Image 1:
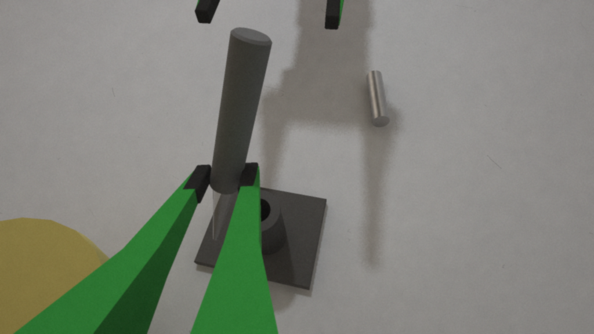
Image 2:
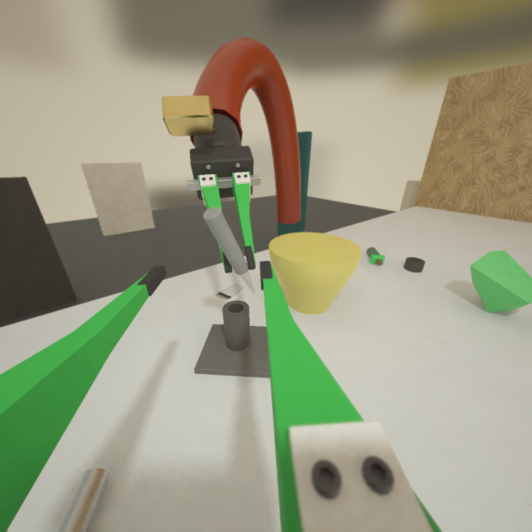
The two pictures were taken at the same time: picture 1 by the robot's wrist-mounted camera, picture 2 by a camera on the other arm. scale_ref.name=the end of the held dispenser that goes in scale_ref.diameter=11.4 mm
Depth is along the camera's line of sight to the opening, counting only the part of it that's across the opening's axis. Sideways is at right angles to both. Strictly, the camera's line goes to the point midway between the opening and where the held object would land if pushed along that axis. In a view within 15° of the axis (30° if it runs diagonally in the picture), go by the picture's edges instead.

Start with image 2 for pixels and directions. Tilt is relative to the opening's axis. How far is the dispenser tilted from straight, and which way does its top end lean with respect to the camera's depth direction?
22 degrees, top end toward the camera
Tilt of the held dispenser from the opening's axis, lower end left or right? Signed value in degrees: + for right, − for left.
+17
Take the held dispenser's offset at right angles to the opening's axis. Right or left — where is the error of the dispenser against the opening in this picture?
Right
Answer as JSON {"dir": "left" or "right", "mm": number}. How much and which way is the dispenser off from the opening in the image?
{"dir": "right", "mm": 20.7}
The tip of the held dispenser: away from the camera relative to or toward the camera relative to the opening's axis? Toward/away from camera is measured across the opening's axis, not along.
Away
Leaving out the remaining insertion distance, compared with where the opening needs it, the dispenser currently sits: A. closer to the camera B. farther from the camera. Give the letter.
B
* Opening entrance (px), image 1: (257,210)
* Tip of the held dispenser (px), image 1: (215,238)
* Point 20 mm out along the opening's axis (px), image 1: (251,195)
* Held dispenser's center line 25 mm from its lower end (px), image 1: (220,208)
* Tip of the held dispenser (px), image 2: (254,292)
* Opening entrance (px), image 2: (235,307)
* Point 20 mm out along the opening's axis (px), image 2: (234,291)
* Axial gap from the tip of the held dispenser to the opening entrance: 5.2 mm
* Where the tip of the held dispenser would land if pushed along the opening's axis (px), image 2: (254,296)
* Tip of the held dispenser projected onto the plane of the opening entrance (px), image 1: (217,241)
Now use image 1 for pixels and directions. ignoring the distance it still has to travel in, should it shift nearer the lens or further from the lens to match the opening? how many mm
further from the lens, 3.8 mm
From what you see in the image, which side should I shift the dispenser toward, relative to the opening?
The right
